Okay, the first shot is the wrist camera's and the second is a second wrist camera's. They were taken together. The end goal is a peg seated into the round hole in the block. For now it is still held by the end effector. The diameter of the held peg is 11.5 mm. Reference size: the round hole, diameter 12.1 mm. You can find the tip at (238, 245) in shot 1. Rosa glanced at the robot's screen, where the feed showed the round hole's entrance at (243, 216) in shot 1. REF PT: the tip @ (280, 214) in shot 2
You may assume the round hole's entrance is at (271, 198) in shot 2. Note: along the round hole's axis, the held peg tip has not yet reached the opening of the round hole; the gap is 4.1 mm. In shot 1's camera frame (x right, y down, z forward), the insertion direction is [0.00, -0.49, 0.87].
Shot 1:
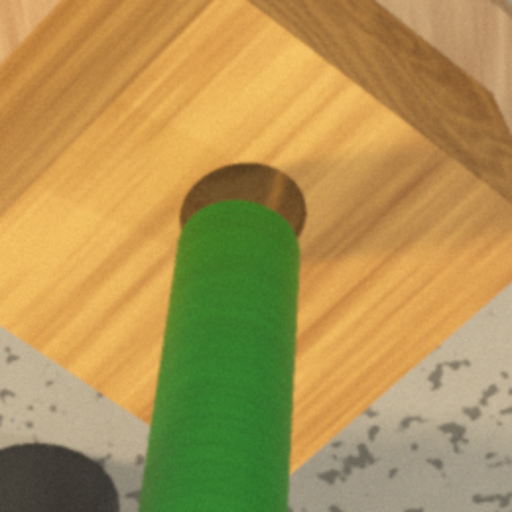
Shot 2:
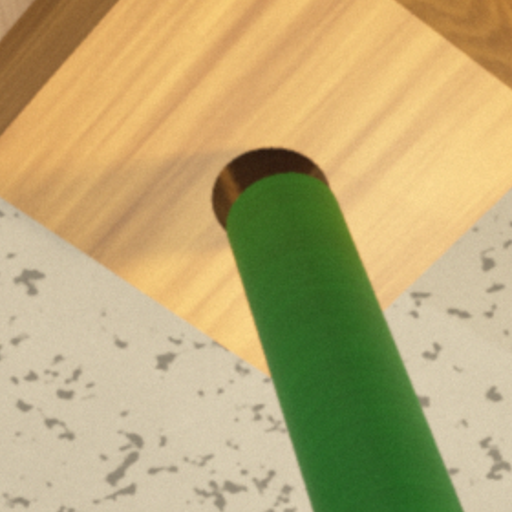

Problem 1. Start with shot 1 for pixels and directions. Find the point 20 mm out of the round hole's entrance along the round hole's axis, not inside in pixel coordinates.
(271, 342)

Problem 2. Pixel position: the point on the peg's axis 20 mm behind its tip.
(226, 367)

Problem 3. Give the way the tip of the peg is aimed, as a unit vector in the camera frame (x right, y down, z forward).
[0.17, -0.45, 0.87]

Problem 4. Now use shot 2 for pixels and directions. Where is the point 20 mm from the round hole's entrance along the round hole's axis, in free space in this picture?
(276, 312)

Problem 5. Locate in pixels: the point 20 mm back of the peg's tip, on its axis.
(324, 337)

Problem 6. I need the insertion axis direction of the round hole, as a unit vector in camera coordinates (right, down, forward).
[0.00, -0.49, 0.87]

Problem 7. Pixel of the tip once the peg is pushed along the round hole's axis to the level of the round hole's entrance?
(279, 193)

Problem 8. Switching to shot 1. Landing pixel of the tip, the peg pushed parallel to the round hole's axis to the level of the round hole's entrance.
(233, 222)

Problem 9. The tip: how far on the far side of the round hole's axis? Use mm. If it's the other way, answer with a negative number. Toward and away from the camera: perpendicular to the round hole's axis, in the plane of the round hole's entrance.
0.4

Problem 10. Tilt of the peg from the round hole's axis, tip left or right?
right

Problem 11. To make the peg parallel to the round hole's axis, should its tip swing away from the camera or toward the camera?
toward

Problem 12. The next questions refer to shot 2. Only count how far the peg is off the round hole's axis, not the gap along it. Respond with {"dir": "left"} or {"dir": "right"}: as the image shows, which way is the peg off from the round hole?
{"dir": "right"}

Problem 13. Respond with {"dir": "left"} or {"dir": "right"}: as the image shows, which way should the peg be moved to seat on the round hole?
{"dir": "left"}

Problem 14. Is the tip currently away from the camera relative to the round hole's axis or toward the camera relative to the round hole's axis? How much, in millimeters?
0.6 mm toward

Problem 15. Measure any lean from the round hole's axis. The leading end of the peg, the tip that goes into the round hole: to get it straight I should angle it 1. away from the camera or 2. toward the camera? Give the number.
1
